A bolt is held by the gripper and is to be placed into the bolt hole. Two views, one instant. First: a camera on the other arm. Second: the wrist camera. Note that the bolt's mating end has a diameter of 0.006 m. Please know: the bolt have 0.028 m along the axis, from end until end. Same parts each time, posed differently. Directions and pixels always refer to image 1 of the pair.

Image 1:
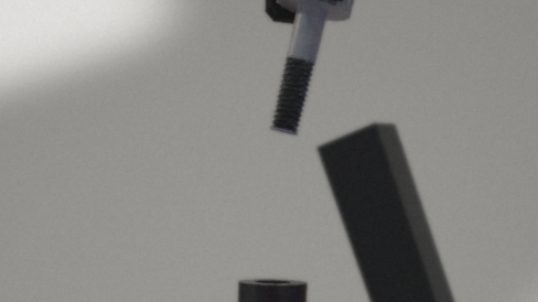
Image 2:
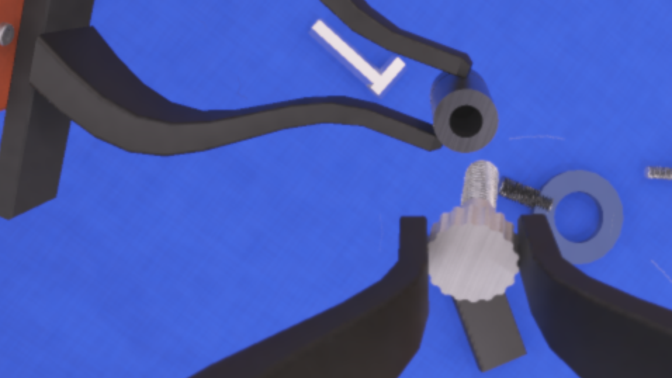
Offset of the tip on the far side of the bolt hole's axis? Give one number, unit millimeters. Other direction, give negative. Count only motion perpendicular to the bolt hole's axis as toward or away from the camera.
+2
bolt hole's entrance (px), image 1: (272,281)
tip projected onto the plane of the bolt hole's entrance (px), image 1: (279,281)

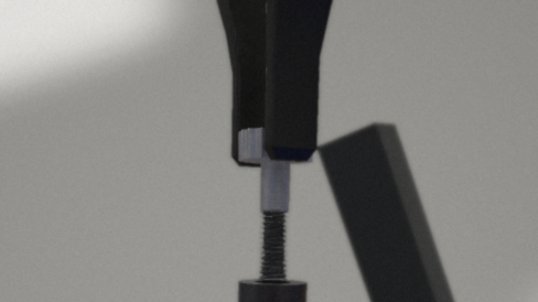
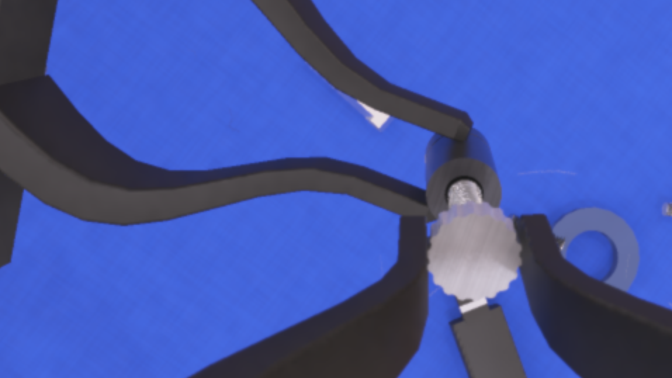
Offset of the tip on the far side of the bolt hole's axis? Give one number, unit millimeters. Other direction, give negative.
0
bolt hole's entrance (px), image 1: (272,281)
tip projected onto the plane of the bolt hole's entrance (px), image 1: (272,281)

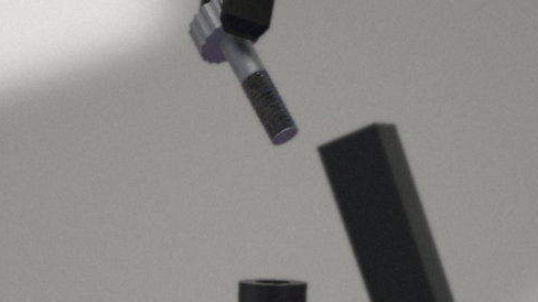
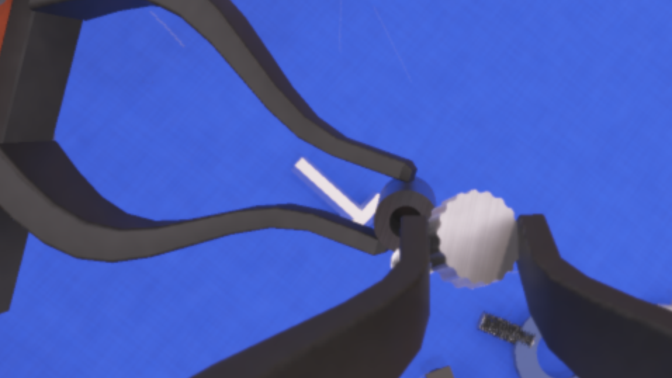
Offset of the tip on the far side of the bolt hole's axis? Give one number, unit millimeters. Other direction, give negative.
+1
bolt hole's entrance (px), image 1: (272,281)
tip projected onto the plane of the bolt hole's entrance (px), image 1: (281,281)

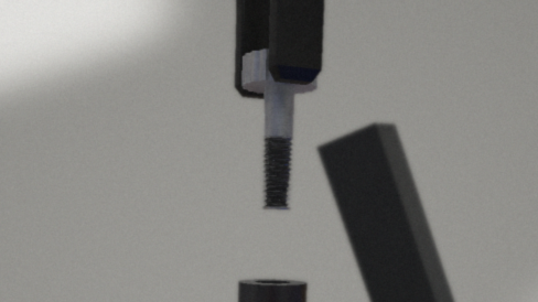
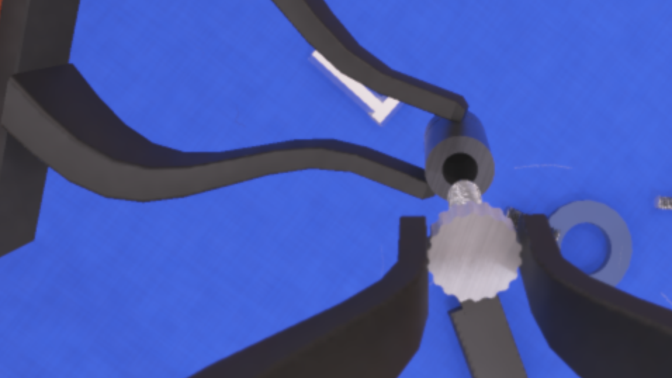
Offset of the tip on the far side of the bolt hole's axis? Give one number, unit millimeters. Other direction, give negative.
0
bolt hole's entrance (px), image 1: (272,281)
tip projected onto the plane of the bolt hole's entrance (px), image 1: (274,281)
